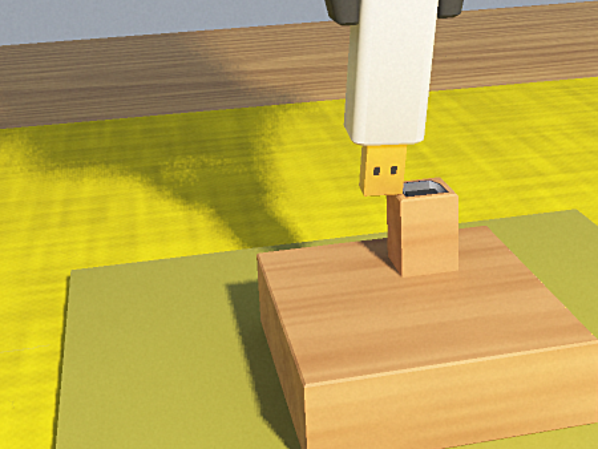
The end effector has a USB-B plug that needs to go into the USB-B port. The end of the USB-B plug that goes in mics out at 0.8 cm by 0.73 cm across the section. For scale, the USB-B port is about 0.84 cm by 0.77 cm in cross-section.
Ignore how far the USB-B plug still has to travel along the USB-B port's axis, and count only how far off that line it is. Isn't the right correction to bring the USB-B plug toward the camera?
No

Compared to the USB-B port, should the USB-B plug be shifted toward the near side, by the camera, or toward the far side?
Toward the far side, 1.8 mm.

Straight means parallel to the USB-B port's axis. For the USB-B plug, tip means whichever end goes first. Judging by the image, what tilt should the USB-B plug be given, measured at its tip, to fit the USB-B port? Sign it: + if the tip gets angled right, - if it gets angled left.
6°

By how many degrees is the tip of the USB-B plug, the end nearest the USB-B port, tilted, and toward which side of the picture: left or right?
6° to the left

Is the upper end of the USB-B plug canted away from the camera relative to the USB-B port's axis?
no

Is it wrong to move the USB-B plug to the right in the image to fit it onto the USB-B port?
No

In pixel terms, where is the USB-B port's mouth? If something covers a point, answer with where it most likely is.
x=421, y=188

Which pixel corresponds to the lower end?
x=378, y=187

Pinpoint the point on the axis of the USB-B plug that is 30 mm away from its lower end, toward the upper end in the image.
x=390, y=48

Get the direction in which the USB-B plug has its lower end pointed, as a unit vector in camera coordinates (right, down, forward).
[-0.07, 0.91, 0.41]

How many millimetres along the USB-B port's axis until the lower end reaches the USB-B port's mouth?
0.9 mm

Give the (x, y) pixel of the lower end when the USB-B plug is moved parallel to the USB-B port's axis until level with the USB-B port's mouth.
x=378, y=191
